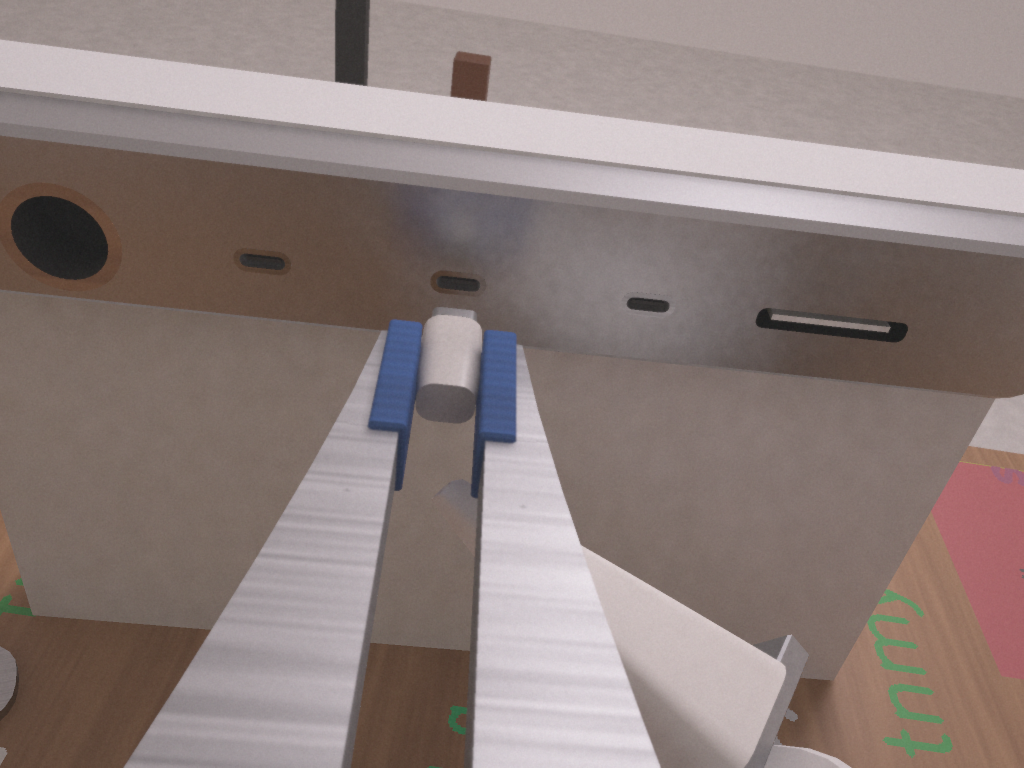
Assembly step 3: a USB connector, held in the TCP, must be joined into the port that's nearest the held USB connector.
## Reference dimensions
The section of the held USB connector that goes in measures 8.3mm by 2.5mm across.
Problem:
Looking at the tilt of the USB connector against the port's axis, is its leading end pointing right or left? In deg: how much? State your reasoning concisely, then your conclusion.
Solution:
Leading end at (454, 313)
20 mm back along its center line: (448, 377)
If it were straight, that would be at (448, 377)
The difference has a component of 0.0 px left
At about 5.99 px/mm, that's 0.0 / 5.99 = 0.0 mm
Its back end leans asin(0.0 / 20) = 0° that way
=> 0 degrees
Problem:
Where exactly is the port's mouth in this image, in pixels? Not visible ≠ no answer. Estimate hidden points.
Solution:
(458, 283)
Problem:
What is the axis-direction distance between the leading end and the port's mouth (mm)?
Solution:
11.0 mm
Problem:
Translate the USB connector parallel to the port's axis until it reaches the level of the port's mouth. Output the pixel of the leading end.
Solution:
(458, 283)
